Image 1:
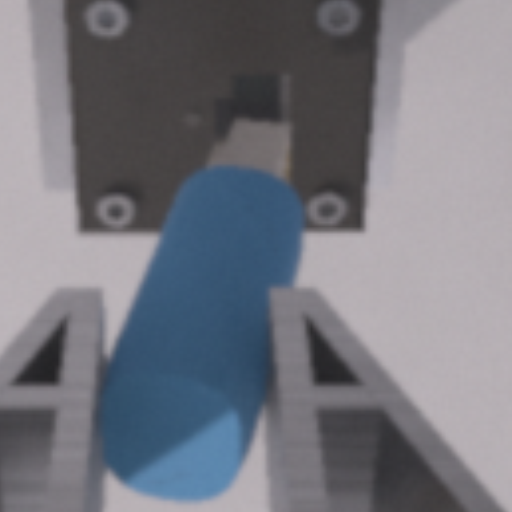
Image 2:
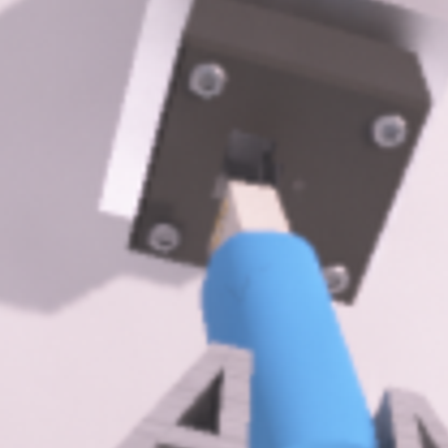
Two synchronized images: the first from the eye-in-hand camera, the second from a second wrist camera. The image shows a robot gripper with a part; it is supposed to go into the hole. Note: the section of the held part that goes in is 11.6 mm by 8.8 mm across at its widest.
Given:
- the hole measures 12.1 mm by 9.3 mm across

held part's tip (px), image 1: [261, 164]
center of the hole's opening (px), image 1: [259, 117]
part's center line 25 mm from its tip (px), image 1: [223, 276]
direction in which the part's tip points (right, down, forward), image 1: [0.20, -0.56, 0.80]
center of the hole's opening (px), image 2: [244, 170]
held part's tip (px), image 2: [240, 218]
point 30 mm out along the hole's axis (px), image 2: [233, 272]
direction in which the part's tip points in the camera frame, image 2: [-0.19, -0.65, 0.74]
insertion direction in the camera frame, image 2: [0.00, -0.60, 0.80]
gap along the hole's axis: 14 mm
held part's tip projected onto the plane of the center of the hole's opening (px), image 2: [244, 176]
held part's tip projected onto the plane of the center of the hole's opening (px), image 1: [257, 110]
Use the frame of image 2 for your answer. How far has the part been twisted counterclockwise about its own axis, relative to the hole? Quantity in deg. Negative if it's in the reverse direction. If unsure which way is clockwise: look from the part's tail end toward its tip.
0
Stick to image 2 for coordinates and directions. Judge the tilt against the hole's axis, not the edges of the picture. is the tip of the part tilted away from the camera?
no
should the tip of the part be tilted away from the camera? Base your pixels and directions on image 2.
yes
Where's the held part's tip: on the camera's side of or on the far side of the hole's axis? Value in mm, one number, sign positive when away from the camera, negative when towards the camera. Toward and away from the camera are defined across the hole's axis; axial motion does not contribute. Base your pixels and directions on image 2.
1
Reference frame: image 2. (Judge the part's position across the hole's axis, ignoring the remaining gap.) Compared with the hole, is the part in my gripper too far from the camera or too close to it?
It's too far from the camera.
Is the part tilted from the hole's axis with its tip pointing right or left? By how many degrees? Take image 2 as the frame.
11 deg left
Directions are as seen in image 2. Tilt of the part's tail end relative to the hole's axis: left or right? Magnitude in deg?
11 deg right
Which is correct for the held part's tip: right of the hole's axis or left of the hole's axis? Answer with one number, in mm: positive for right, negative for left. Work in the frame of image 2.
0
